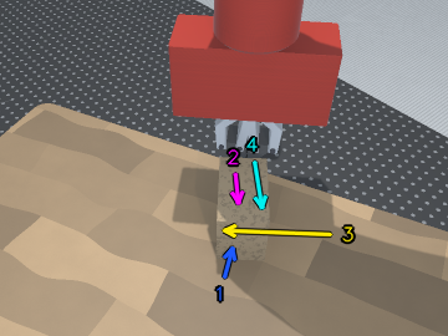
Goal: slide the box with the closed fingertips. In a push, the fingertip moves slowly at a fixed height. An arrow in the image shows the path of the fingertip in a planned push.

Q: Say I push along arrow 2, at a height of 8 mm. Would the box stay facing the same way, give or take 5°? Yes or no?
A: Yes

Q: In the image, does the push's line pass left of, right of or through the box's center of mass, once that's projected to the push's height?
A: Through it

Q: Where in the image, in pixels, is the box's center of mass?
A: (241, 207)

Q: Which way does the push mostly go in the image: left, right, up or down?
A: down

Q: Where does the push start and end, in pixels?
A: From (235, 174) to (238, 202)
